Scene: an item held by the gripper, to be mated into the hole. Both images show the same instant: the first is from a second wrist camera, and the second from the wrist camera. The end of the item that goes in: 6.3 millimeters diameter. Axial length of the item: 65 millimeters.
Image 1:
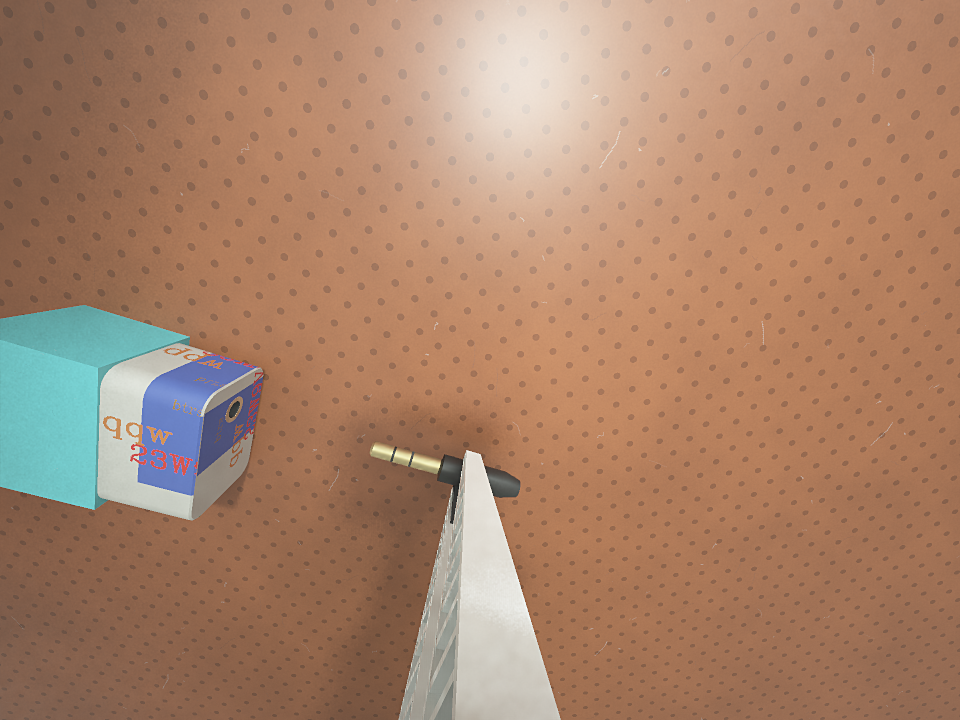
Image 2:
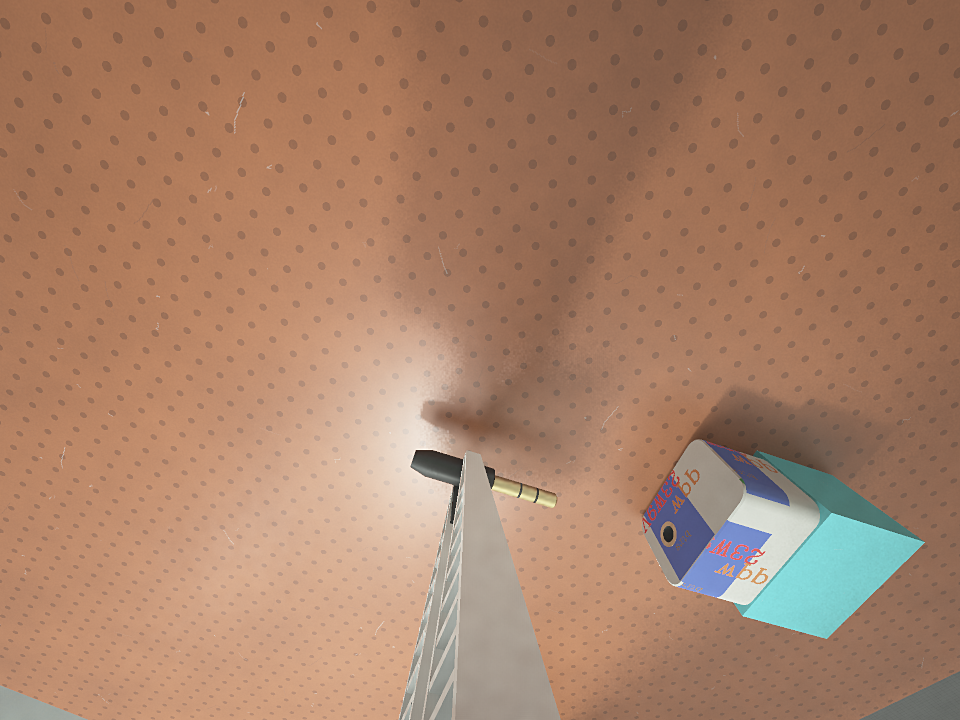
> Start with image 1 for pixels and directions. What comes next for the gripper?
It's lined up and straight, so guide it straight in.
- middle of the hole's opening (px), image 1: (234, 409)
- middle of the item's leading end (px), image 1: (371, 448)
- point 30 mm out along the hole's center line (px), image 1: (310, 431)
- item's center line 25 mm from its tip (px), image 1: (429, 464)
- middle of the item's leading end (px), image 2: (555, 501)
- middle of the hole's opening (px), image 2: (668, 534)
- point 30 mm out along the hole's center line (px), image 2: (607, 516)
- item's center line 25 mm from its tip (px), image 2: (501, 485)
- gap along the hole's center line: 55.2 mm
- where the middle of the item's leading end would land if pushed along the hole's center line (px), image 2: (668, 534)
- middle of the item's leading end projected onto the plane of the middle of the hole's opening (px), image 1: (234, 408)
